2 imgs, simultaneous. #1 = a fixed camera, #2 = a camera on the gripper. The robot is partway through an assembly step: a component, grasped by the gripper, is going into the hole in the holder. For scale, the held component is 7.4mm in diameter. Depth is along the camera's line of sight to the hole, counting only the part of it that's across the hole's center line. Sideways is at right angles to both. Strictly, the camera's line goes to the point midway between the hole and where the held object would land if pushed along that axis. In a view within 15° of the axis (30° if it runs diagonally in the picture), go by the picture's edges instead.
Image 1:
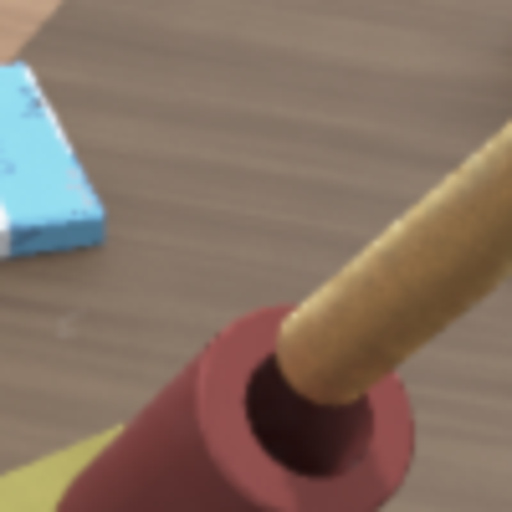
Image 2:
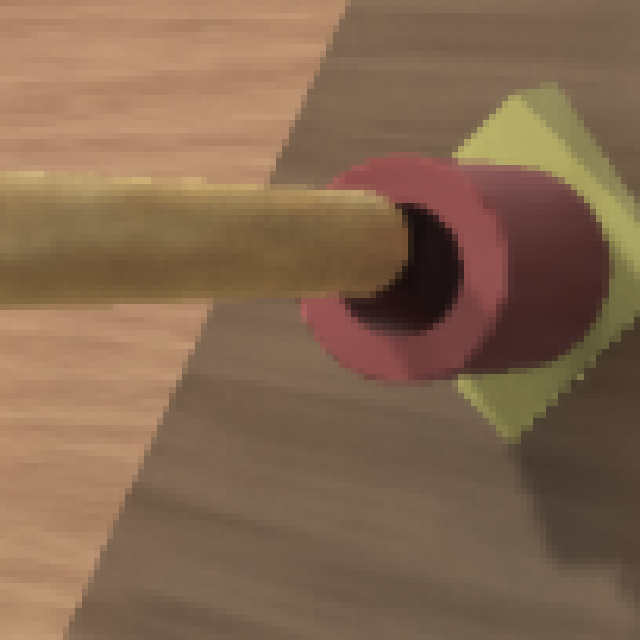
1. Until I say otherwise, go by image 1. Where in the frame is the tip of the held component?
[325, 355]
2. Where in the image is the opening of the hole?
[309, 412]
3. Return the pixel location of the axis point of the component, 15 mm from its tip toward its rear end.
[427, 270]
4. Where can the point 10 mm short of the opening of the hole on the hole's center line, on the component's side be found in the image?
[371, 357]
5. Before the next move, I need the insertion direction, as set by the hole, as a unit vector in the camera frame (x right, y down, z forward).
[-0.50, 0.41, 0.76]
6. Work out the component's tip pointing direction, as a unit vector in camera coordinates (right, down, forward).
[-0.52, 0.40, 0.75]
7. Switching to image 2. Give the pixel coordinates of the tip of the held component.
[359, 243]
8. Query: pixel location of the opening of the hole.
[399, 269]
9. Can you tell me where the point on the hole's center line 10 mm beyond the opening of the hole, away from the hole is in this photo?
[353, 270]
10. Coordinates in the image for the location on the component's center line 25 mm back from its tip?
[242, 242]
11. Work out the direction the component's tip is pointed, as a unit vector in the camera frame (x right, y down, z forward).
[0.22, 0.02, 0.97]
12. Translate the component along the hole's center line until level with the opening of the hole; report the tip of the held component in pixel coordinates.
[381, 243]
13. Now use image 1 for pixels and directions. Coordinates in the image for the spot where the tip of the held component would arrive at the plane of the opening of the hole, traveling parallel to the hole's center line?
[297, 381]
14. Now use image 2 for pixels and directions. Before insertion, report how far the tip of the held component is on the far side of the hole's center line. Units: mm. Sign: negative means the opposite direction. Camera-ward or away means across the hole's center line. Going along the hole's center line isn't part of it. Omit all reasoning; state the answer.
+1.4
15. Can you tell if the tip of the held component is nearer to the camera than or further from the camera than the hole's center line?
further
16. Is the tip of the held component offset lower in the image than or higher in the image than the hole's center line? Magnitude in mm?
2.0 mm higher
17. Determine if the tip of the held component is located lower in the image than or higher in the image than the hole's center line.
higher
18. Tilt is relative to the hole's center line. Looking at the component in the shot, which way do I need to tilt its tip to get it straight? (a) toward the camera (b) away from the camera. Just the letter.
a
